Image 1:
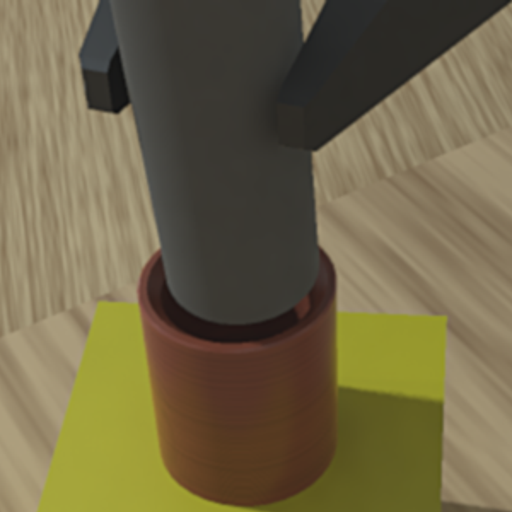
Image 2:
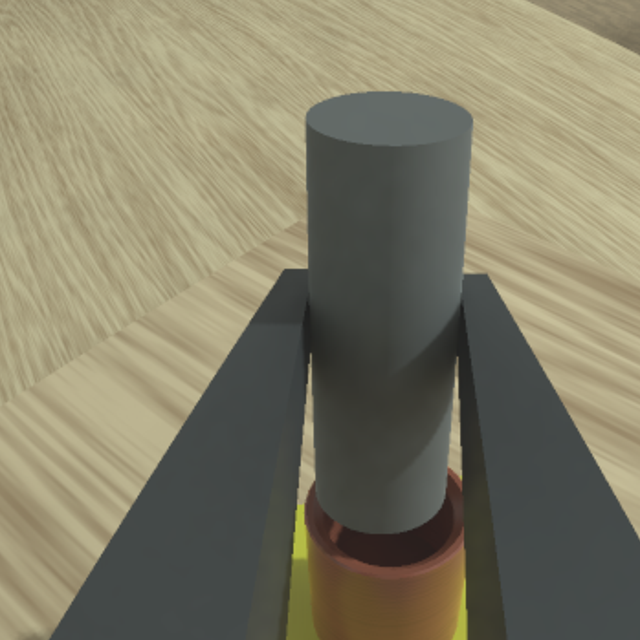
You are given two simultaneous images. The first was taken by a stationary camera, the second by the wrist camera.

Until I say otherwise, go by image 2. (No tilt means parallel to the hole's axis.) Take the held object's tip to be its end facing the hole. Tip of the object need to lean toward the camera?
No

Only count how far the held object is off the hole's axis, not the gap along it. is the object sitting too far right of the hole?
no

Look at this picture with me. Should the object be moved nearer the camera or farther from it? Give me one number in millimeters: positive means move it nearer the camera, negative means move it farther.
+1.0 mm

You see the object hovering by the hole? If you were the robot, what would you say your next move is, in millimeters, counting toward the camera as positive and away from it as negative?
+1.0 mm

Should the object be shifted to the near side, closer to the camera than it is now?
Yes
